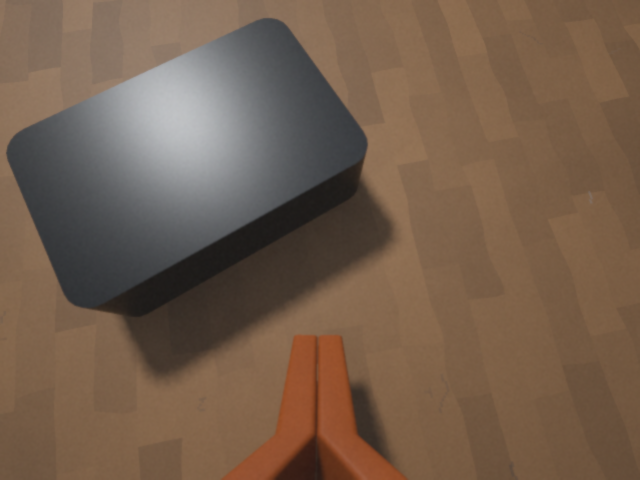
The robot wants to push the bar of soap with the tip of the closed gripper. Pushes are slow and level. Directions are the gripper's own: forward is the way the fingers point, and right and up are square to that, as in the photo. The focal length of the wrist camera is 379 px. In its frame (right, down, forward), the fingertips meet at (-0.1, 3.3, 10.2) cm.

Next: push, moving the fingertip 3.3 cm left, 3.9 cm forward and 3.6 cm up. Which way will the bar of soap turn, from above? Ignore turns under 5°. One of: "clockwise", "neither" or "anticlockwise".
neither
